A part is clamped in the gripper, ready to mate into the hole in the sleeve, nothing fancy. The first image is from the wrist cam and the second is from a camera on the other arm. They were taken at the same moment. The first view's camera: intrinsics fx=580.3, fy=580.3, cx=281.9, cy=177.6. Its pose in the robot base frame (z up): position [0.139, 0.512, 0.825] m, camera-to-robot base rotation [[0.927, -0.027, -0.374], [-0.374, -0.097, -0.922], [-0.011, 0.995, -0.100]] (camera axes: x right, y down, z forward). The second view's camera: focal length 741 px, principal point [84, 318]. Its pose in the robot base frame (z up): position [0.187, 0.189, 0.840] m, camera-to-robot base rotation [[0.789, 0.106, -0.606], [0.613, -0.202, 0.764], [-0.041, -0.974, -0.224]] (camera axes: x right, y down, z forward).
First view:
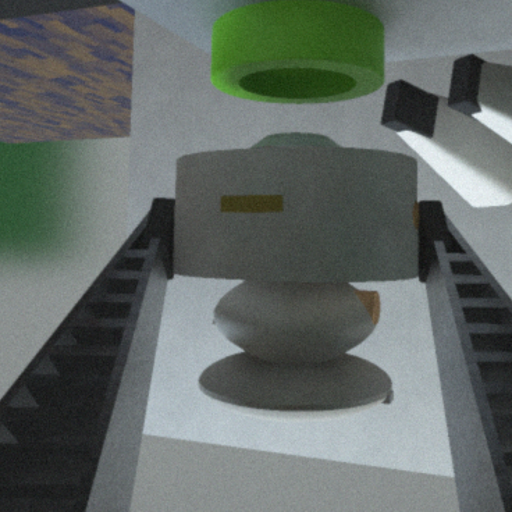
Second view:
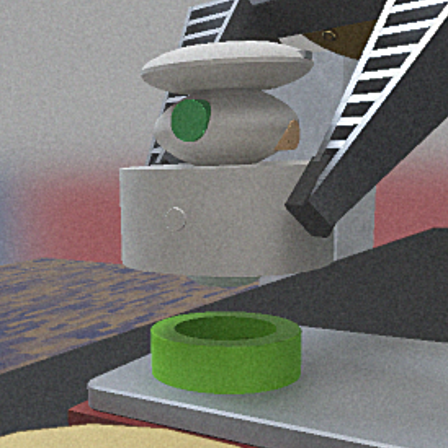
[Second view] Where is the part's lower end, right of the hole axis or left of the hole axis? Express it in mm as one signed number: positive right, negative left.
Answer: 0

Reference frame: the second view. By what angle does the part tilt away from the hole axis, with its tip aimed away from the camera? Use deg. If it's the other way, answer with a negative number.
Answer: 0.0
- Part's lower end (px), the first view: [297, 138]
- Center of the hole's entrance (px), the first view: [297, 84]
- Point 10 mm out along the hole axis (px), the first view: [297, 124]
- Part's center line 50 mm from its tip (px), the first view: [295, 344]
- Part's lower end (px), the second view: [225, 282]
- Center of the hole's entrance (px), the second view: [225, 327]
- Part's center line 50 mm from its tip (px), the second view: [225, 101]
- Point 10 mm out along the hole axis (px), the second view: [225, 294]
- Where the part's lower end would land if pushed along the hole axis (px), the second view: [225, 327]
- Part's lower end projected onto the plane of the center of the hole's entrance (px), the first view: [297, 84]

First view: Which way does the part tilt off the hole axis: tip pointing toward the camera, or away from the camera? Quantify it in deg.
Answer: 0.0°
